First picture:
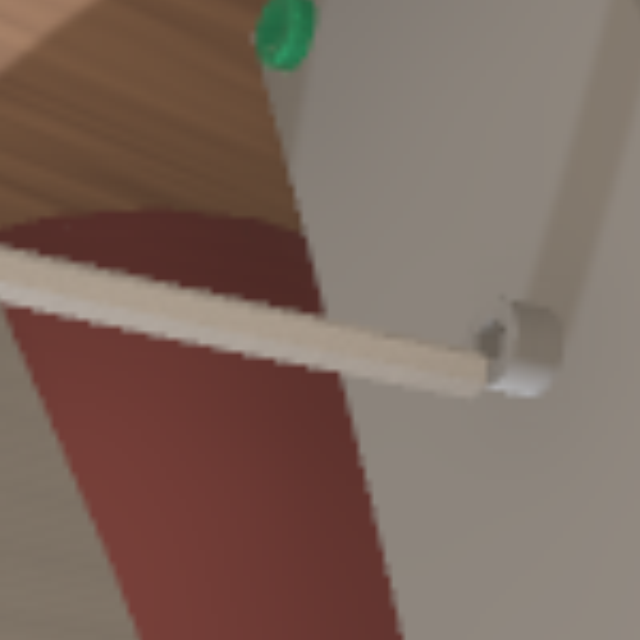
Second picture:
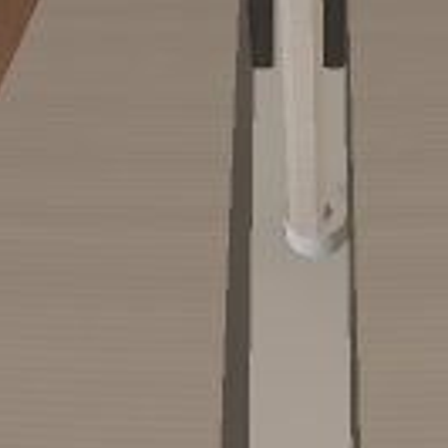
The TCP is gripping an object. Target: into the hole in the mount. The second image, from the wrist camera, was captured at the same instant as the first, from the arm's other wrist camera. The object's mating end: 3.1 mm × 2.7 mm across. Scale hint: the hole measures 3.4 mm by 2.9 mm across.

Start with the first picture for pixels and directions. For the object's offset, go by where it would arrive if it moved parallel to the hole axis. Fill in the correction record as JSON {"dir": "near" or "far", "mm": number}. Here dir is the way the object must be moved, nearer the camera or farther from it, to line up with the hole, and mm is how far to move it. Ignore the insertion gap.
{"dir": "far", "mm": 1.1}

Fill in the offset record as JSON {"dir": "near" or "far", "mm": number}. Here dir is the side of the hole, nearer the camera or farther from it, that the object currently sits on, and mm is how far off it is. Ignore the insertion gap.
{"dir": "near", "mm": 1.1}

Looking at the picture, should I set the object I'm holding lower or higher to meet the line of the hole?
higher

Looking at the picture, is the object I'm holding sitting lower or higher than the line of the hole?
lower

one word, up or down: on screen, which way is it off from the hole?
down
